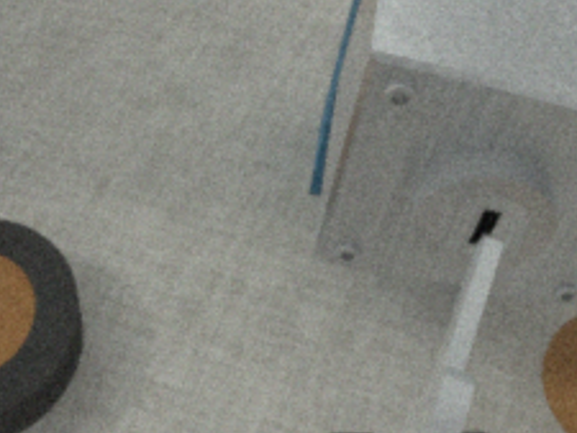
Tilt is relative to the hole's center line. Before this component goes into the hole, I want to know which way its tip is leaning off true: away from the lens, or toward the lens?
Away from the lens
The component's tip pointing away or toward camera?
away
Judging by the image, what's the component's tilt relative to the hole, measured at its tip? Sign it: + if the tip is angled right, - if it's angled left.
15°
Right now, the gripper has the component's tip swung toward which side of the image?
Right
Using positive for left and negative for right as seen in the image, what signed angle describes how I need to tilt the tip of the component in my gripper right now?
15°
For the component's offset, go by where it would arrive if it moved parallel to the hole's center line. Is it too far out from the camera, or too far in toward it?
Too far in toward the camera, 3.7 mm.
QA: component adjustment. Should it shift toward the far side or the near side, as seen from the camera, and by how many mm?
Far side, 3.7 mm
